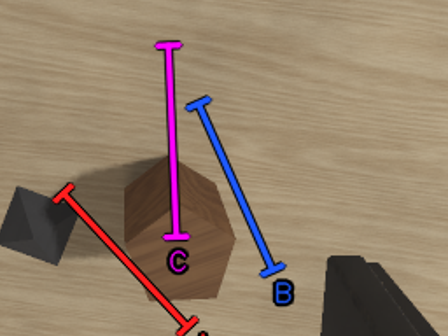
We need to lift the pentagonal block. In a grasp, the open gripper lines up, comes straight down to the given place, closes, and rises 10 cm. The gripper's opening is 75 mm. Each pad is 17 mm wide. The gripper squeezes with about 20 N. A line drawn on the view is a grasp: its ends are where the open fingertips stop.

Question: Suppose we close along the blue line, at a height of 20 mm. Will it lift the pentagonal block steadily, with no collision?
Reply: No.
